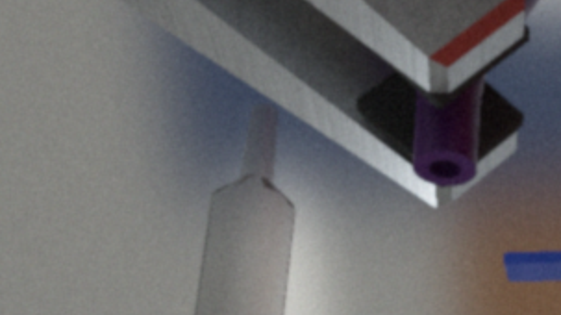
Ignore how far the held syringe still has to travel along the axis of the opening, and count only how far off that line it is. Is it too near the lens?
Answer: Yes

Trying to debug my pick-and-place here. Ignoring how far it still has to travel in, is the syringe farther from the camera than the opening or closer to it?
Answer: Closer

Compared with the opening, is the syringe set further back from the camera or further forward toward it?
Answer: Further forward

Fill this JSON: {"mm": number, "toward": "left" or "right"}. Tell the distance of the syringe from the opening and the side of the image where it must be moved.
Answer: {"mm": 23, "toward": "right"}

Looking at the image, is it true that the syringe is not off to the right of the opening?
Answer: Yes
